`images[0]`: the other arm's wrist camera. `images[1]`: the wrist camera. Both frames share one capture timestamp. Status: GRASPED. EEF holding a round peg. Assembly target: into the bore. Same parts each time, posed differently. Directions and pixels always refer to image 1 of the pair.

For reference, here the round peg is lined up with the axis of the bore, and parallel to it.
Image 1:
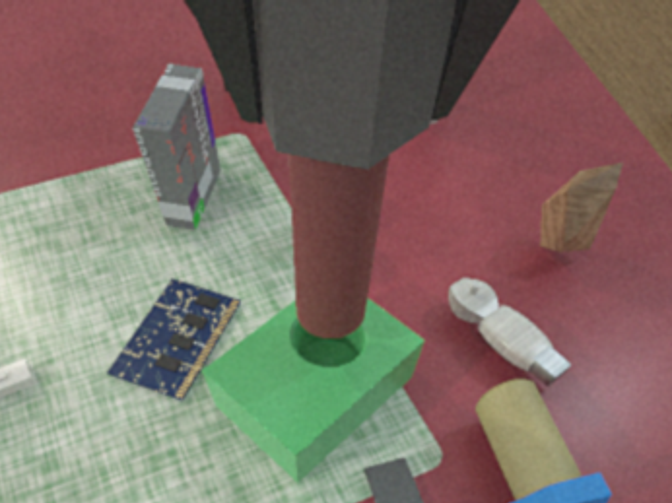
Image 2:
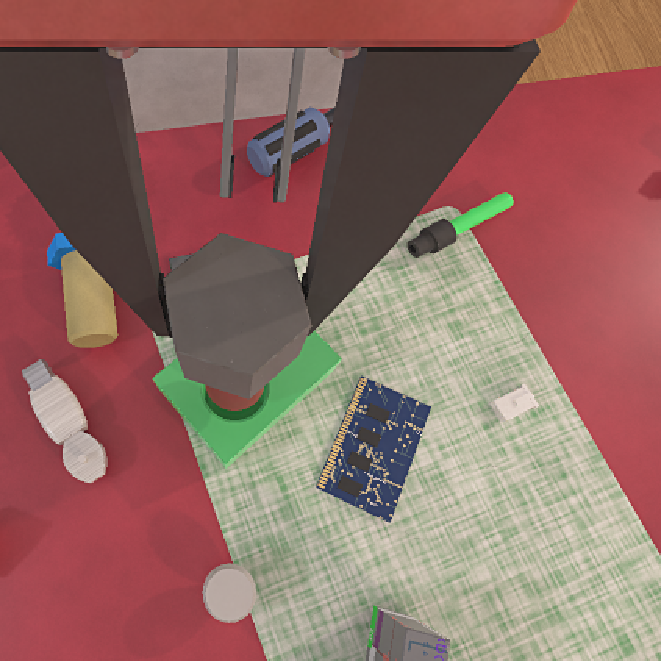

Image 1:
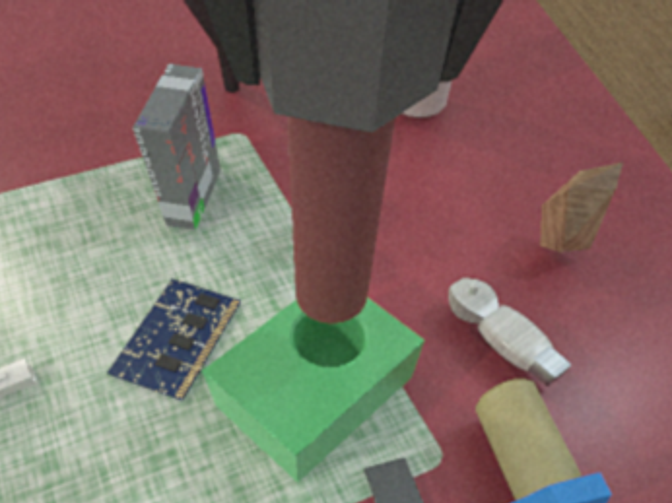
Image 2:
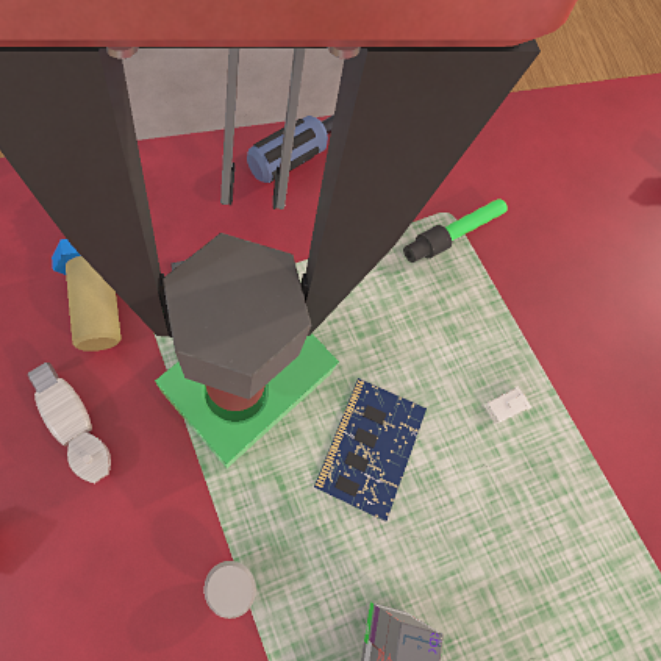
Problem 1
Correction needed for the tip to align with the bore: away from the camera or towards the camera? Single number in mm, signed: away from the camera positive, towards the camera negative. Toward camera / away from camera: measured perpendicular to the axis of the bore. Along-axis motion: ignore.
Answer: -0.6
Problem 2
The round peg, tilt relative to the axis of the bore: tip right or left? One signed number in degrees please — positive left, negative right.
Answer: 0

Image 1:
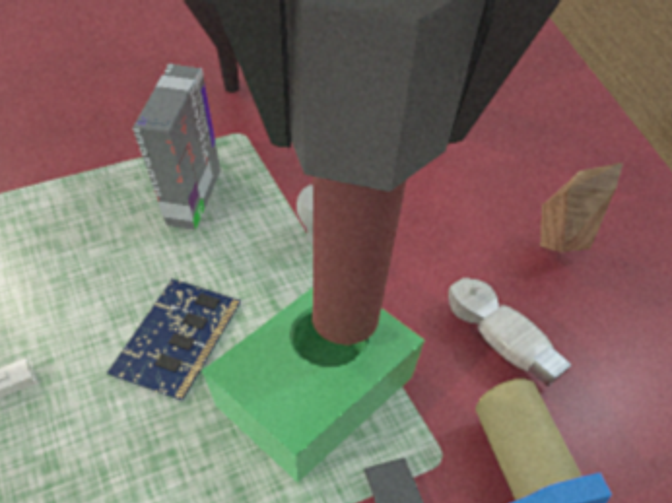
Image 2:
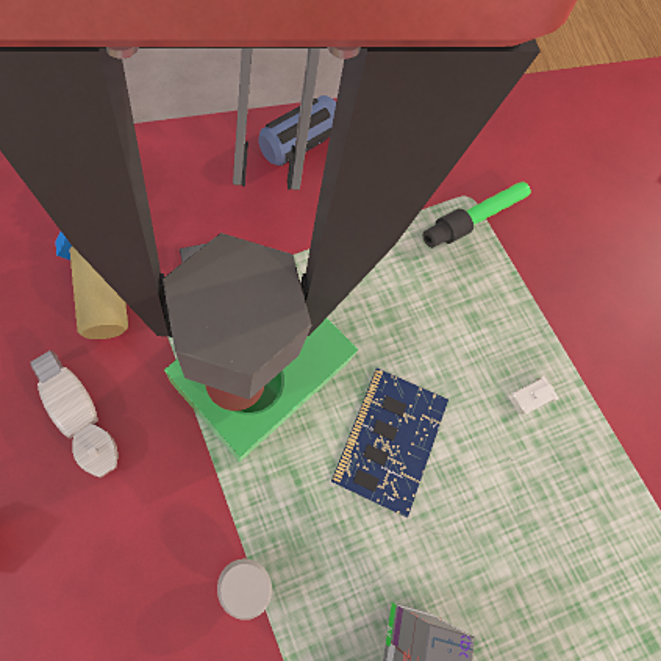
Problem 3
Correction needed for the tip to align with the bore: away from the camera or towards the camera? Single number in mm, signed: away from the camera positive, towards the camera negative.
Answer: -3.6
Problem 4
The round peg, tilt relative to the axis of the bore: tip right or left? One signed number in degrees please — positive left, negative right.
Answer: 0

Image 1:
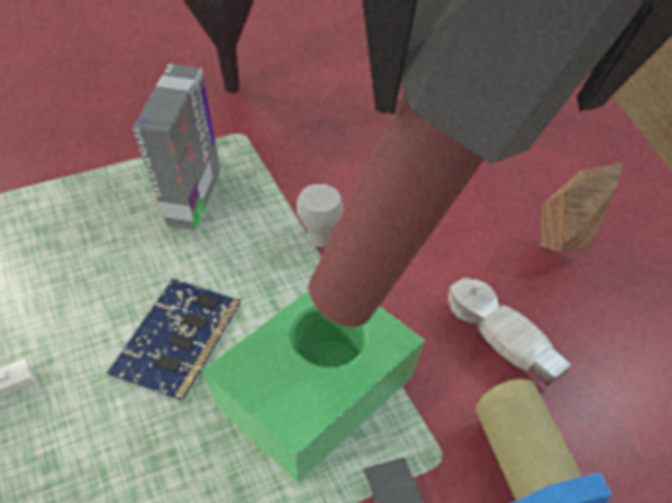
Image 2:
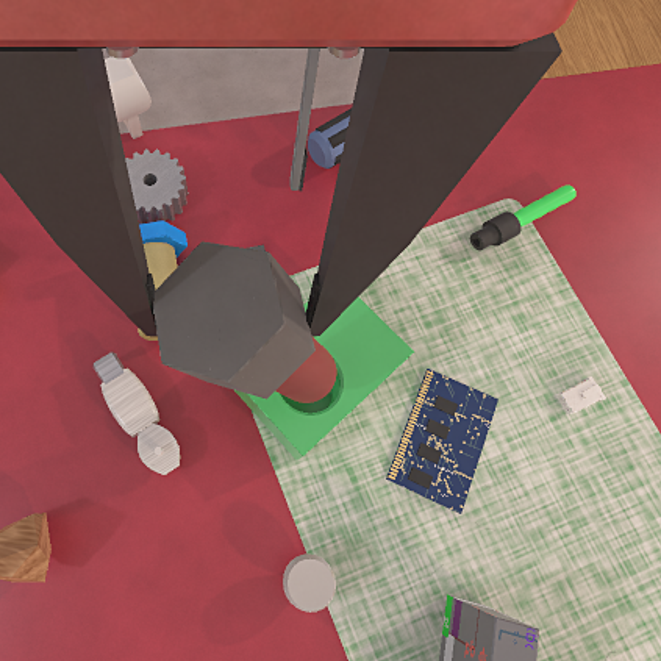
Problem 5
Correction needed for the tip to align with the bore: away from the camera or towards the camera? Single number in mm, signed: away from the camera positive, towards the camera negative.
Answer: -1.0
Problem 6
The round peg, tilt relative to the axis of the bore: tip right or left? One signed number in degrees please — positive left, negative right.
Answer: 22

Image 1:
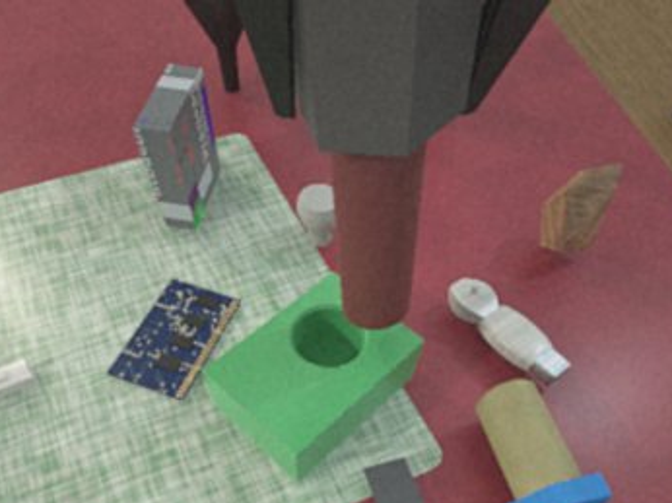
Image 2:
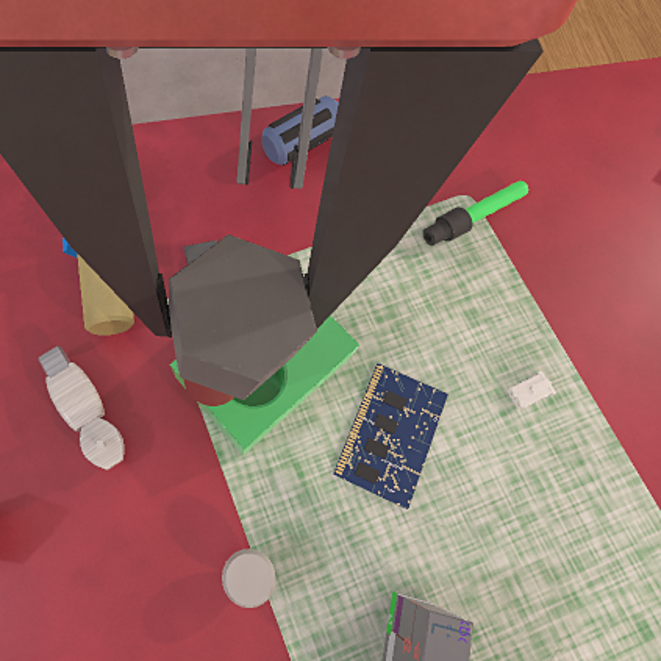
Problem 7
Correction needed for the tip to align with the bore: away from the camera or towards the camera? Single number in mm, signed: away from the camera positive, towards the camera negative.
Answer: -8.0
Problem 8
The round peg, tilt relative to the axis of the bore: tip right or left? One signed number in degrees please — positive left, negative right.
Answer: -7

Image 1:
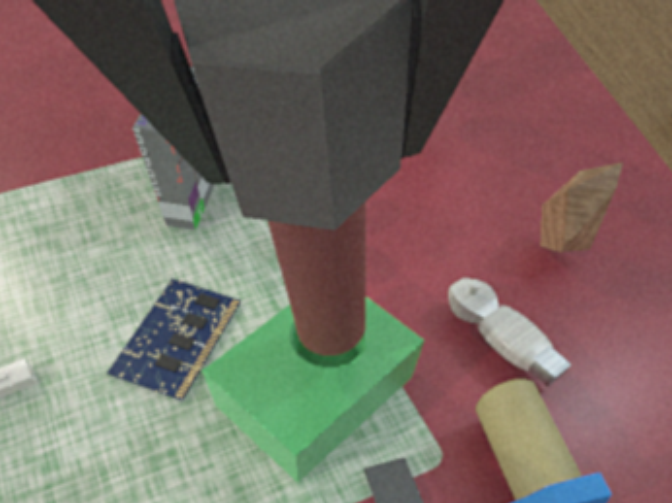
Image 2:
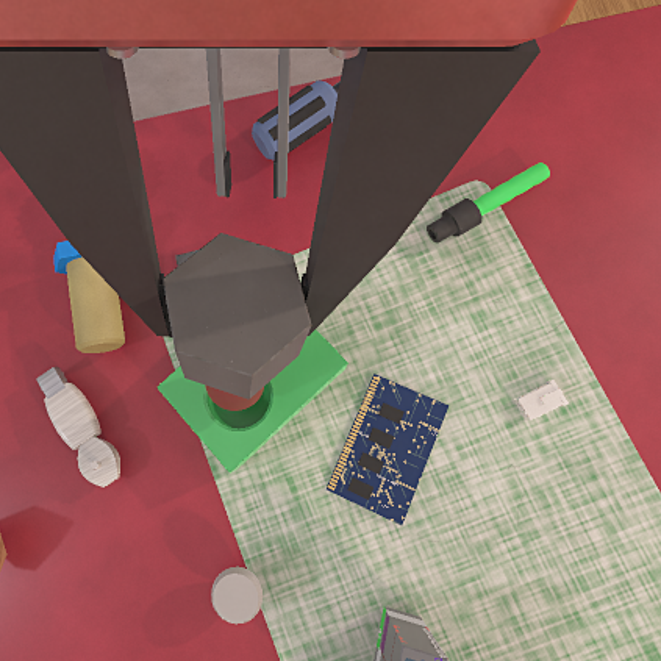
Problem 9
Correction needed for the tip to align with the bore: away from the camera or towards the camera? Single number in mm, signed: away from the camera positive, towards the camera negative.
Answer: 5.9
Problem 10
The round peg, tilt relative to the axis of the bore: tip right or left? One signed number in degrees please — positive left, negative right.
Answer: -6
